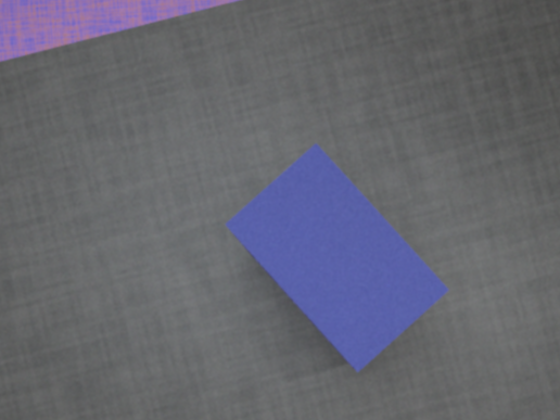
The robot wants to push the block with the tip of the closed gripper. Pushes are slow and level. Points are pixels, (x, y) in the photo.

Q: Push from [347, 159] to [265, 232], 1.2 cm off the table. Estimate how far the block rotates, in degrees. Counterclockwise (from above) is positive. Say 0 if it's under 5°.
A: 40
